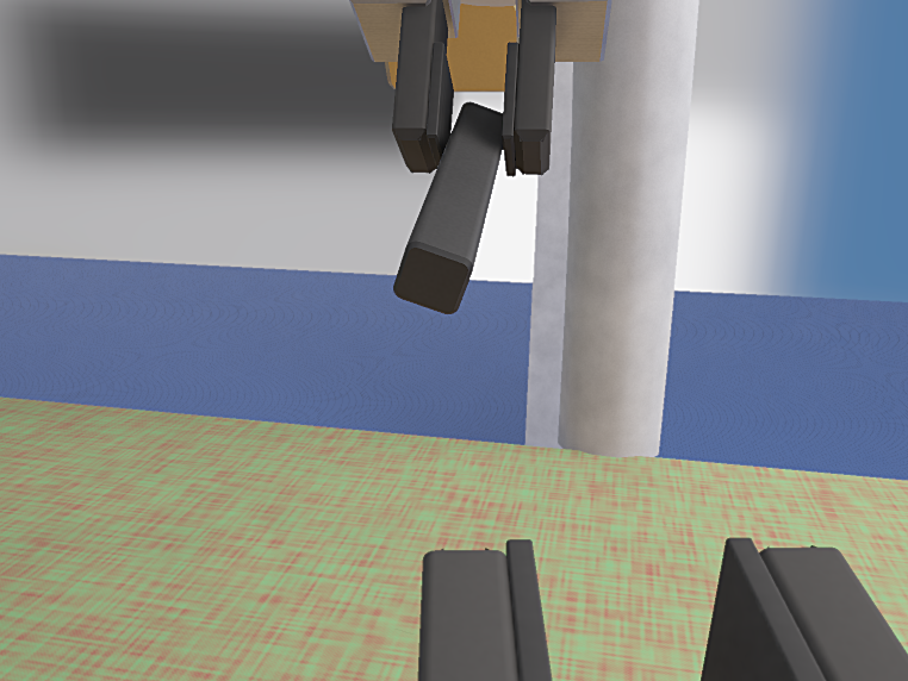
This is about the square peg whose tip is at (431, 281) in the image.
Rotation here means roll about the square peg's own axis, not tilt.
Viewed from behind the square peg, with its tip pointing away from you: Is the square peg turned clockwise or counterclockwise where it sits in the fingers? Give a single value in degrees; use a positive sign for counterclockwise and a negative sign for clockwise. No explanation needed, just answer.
+19.4

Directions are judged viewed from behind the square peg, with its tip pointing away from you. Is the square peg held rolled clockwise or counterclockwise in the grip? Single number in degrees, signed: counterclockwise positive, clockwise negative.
+19.4

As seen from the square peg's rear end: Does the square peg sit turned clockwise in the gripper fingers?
No

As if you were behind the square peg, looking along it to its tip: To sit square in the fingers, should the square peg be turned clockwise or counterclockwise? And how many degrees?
19.4 degrees clockwise
